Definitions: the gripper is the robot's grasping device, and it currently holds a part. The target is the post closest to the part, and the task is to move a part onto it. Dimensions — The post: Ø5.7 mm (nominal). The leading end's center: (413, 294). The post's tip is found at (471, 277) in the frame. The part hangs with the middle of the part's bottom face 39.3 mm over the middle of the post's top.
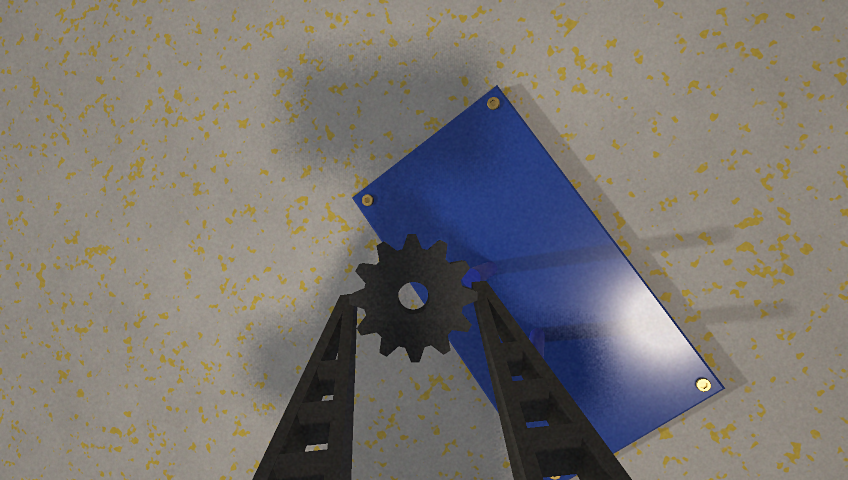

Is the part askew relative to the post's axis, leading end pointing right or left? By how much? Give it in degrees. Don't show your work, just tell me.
Left, 15°
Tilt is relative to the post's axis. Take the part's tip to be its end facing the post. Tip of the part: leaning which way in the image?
Left
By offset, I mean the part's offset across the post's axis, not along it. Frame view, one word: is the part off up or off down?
down
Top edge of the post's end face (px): (471, 268)
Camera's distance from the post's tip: 16.1 cm
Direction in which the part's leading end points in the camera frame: [-0.03, 0.02, 1.00]
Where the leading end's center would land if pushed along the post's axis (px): (445, 281)
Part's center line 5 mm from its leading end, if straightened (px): (407, 296)
